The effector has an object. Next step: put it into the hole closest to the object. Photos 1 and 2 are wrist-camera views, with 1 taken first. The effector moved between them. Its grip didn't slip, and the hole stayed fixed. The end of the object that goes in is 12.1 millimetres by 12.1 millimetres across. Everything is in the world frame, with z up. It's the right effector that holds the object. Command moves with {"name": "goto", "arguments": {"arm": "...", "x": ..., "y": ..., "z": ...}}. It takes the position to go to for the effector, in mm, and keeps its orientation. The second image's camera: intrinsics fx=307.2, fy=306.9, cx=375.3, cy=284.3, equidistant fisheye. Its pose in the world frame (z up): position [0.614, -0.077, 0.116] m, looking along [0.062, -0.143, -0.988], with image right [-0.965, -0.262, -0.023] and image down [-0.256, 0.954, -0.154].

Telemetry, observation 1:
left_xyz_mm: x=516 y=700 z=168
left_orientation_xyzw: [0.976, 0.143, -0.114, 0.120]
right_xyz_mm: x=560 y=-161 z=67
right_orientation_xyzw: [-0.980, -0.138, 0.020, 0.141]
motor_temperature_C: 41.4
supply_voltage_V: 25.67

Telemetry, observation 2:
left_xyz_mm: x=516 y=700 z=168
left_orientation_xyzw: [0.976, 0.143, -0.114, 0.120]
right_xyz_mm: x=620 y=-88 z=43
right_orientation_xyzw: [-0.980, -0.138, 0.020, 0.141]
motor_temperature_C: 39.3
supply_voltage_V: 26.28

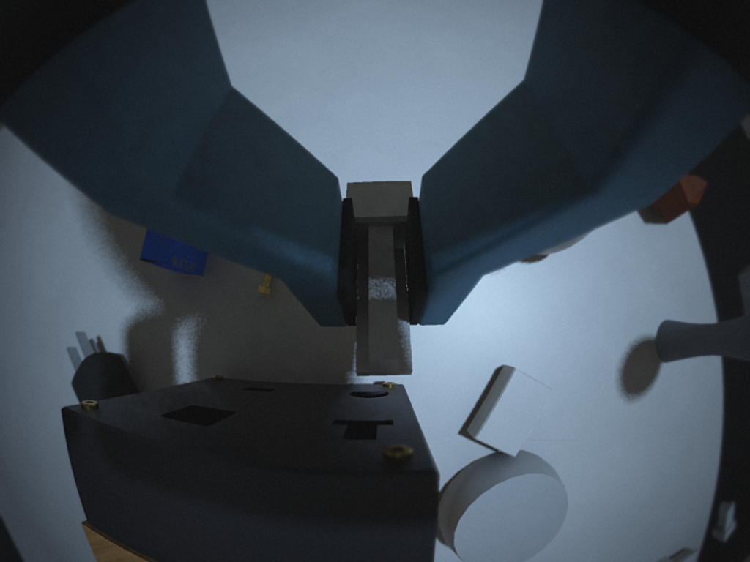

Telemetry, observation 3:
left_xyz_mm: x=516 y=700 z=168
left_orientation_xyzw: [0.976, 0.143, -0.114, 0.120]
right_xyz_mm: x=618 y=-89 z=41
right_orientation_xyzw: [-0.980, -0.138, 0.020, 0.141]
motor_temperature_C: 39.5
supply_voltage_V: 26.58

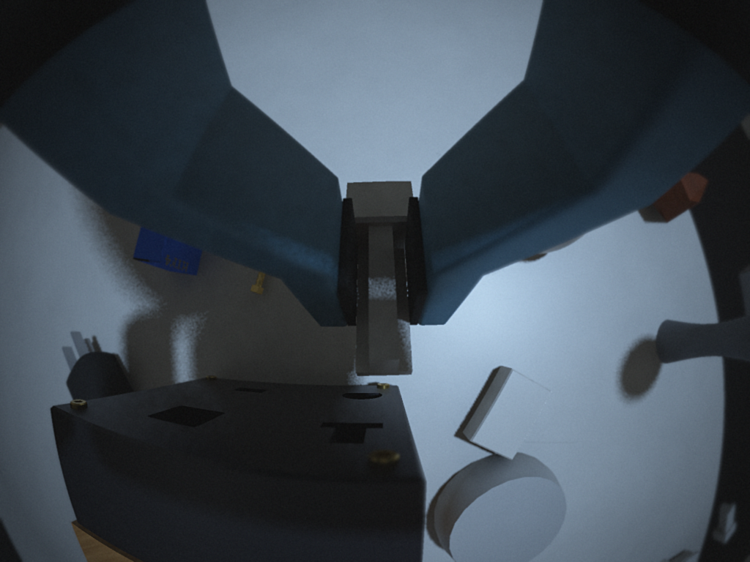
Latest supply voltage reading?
26.58 V
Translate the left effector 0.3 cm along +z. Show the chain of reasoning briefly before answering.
Now at x=516 y=700 z=168
Move by x=0 y=0 z=3
x: 516 + 0 = 516
y: 700 + 0 = 700
z: 168 + 3 = 171
Answer: {"name": "goto", "arguments": {"arm": "left", "x": 516, "y": 700, "z": 171}}
